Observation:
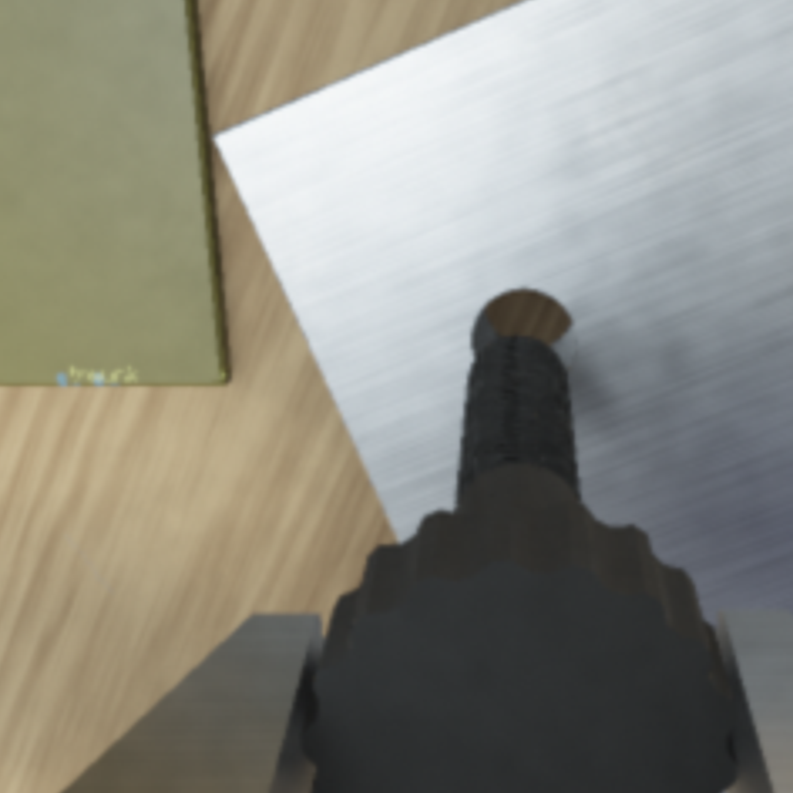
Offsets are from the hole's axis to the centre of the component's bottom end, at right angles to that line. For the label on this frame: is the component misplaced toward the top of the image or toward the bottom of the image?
Bottom
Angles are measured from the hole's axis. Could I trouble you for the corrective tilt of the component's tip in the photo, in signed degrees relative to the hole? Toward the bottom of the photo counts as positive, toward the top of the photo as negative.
+5°
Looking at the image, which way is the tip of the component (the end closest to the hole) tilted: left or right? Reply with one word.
left
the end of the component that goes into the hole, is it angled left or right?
left
